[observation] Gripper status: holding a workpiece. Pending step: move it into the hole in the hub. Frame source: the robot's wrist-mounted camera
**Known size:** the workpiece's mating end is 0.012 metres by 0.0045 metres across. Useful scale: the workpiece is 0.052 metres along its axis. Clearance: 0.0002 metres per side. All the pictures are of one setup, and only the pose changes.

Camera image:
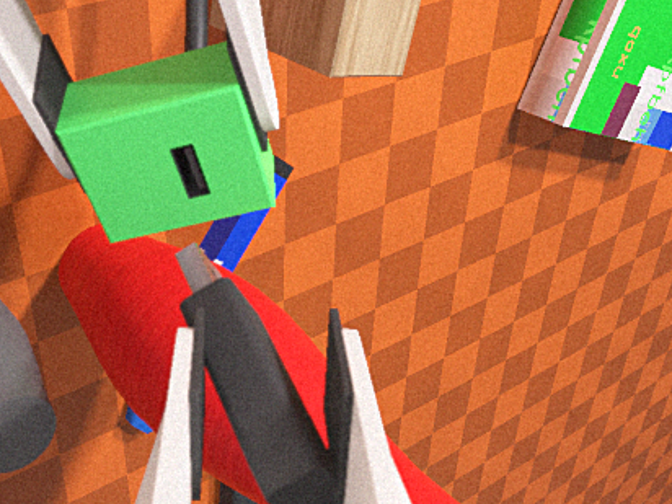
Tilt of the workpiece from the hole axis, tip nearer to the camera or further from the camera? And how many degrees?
Nearer, 5°
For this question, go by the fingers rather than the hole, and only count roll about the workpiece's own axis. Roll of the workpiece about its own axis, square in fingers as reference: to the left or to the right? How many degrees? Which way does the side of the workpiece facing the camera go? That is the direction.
Left, 25°
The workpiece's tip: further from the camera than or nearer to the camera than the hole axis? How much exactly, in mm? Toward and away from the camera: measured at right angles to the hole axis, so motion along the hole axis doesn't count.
Further, 7.2 mm
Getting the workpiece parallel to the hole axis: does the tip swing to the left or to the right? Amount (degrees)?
Right, 21°
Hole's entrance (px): [190, 172]
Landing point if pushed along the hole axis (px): [201, 202]

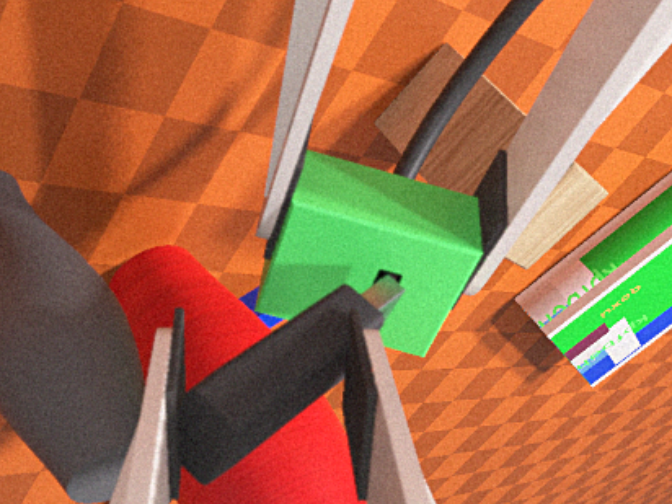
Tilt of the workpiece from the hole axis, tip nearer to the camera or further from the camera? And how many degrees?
Further, 12°
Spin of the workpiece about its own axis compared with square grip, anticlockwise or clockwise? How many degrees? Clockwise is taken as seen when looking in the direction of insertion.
Clockwise, 23°
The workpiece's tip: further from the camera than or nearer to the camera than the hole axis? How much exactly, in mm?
Nearer, 1.5 mm
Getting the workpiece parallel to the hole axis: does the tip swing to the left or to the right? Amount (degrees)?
Left, 31°
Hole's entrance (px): [380, 295]
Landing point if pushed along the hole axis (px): [384, 289]

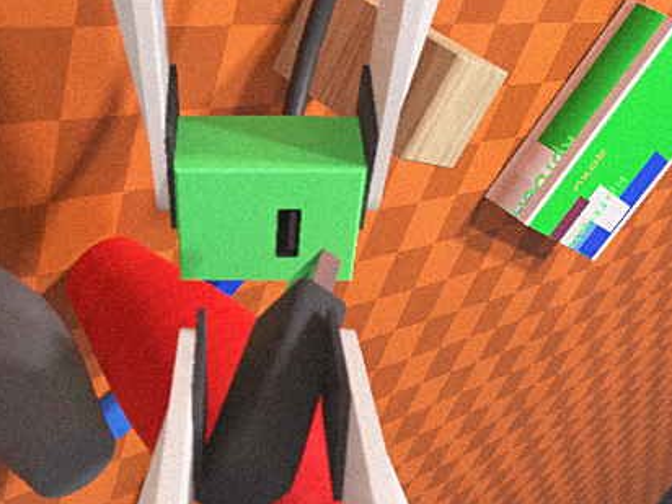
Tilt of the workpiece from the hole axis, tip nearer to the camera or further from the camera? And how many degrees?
Further, 2°
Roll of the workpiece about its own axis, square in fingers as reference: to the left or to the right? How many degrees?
Right, 32°
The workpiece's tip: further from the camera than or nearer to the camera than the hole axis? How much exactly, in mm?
Nearer, 0.3 mm
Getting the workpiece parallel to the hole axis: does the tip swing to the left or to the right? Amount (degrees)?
Left, 16°
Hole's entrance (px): [288, 233]
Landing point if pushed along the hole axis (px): [311, 230]

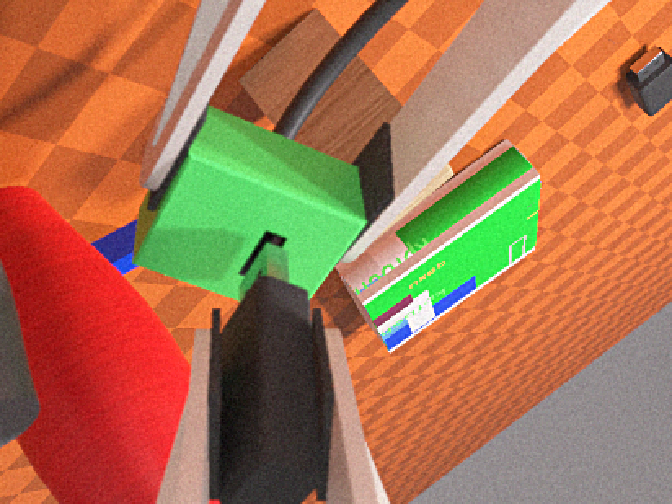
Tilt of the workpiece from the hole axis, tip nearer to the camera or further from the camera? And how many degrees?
0°
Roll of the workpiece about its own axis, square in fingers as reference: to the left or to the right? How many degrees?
Right, 25°
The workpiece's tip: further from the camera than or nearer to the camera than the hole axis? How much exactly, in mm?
0.0 mm
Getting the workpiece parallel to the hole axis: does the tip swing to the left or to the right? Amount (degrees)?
0°
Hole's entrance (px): [262, 256]
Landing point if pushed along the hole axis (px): [262, 256]

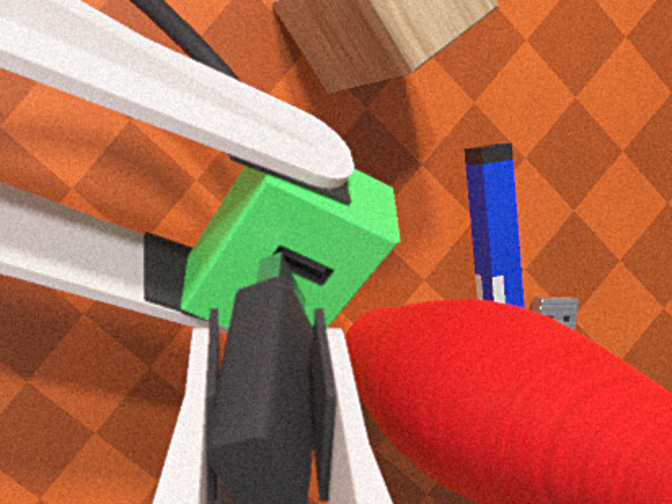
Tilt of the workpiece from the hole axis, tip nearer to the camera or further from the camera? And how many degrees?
Further, 4°
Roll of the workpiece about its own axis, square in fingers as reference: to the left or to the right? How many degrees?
Left, 26°
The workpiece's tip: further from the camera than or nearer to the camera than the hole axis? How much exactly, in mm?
Further, 1.9 mm
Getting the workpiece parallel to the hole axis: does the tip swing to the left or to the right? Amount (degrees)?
Left, 4°
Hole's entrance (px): [301, 265]
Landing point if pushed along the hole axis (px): [283, 273]

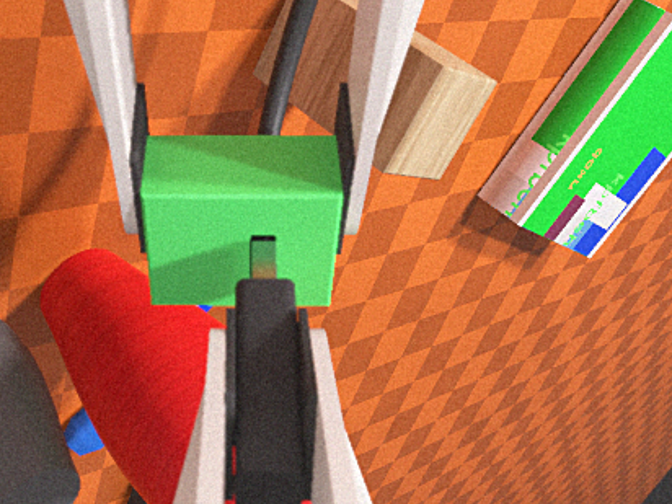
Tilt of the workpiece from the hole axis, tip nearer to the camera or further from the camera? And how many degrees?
0°
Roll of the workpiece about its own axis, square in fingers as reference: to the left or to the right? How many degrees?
0°
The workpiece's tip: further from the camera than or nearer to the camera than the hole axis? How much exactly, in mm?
Further, 0.1 mm
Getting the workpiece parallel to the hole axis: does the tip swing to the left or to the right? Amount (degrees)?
0°
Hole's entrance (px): [262, 259]
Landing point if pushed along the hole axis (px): [262, 259]

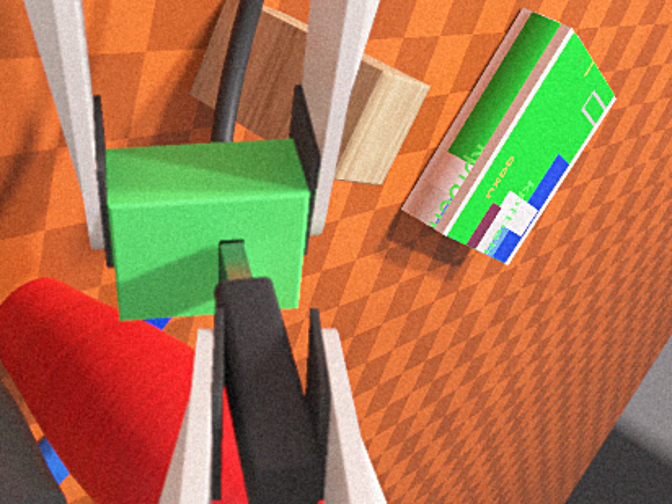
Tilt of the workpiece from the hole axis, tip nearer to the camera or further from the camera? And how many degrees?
Nearer, 3°
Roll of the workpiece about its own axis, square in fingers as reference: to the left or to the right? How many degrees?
0°
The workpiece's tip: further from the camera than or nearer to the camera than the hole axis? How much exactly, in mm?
0.0 mm
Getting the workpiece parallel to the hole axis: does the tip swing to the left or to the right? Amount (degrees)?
Right, 2°
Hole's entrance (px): [231, 265]
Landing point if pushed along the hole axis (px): [231, 265]
